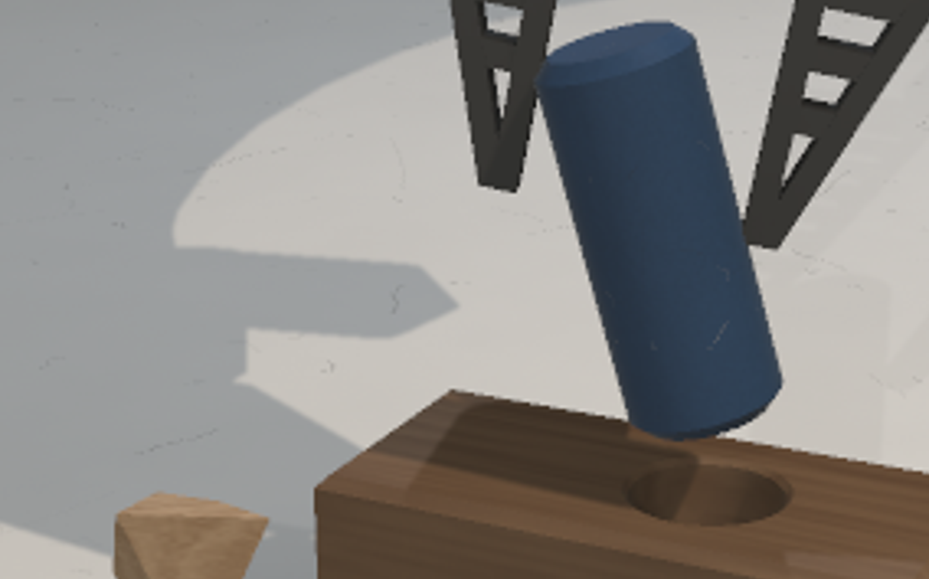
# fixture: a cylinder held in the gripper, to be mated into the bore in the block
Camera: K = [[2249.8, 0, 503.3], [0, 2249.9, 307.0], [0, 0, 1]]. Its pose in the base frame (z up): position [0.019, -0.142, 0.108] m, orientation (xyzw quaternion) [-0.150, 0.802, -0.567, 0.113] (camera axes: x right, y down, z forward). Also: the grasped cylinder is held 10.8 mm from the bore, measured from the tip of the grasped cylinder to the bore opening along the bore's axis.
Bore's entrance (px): [707, 490]
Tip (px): [709, 413]
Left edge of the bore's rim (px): [628, 487]
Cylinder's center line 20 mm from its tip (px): [668, 262]
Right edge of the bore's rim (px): [786, 492]
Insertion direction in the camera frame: [0.01, 0.94, 0.33]
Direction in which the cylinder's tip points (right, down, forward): [0.27, 0.92, 0.29]
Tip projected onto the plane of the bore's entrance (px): [707, 493]
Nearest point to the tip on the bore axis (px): [708, 409]

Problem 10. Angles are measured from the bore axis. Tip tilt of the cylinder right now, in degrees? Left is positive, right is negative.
-15°

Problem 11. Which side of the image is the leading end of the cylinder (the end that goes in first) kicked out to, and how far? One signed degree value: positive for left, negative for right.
-15°

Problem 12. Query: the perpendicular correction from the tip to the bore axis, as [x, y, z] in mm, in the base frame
[0.4, -1.1, 0.0]

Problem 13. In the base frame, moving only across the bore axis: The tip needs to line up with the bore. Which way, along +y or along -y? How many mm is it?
1.1 mm -y

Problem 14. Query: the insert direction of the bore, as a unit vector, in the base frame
[0.00, 0.00, -1.00]

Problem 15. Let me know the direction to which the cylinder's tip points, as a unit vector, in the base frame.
[-0.25, -0.07, -0.97]

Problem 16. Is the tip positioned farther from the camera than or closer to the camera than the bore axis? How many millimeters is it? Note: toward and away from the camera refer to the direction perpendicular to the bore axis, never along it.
1.2 mm closer
